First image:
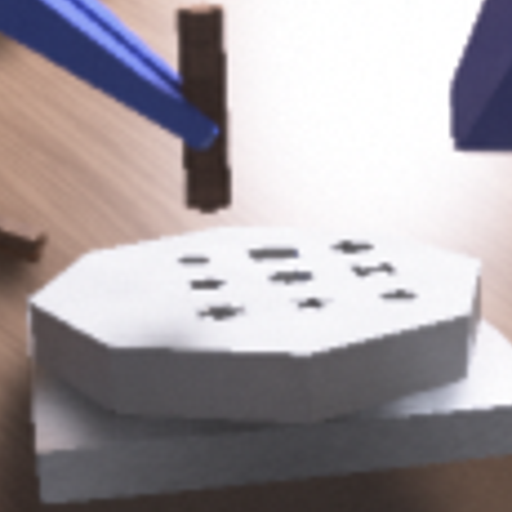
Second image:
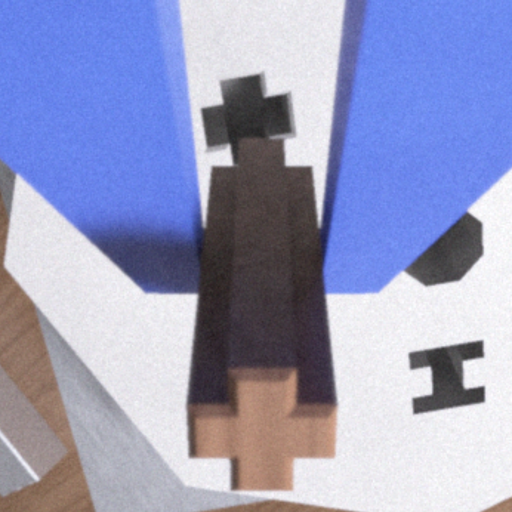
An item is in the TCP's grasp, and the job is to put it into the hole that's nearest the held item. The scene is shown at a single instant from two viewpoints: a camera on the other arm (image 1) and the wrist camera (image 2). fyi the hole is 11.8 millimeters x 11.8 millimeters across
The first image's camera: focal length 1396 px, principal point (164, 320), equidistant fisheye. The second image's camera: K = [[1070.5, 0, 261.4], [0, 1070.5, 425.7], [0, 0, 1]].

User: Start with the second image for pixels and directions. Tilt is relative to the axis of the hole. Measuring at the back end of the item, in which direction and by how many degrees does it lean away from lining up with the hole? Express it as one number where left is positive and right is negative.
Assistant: +5°
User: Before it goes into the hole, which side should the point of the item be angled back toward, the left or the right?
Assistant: It should be angled back toward the left.
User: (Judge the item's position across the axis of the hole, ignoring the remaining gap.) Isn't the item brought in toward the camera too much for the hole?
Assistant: Yes
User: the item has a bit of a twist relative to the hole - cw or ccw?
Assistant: cw
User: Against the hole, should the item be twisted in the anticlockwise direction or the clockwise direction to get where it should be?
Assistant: anticlockwise
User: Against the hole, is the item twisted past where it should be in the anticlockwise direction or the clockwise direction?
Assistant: clockwise
